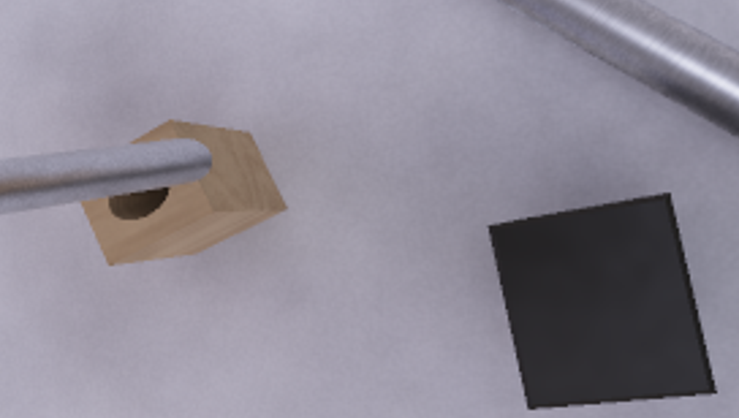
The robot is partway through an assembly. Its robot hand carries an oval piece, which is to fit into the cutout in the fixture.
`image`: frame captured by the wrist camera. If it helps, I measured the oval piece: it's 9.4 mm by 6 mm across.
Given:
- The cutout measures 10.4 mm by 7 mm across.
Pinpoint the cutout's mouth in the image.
x=138, y=194
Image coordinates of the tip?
x=181, y=161
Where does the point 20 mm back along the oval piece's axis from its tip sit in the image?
x=84, y=174
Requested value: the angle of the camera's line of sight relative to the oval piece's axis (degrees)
34.3
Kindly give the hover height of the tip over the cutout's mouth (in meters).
0.0122
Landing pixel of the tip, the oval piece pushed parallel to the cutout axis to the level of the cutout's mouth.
x=214, y=163
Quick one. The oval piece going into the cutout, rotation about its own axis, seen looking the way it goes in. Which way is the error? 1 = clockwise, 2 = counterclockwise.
1
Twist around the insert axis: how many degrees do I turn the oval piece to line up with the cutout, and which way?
25.5°, counterclockwise
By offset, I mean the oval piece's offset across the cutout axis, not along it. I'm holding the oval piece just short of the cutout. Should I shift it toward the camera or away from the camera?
I should shift it away from the camera.
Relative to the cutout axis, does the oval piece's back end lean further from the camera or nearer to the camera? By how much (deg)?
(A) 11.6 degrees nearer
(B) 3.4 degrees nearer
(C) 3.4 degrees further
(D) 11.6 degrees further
D
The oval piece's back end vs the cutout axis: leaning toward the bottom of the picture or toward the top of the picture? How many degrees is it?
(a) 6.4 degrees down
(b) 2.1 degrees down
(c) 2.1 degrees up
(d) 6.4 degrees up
a
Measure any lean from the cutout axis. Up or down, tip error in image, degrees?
Up 6.4°
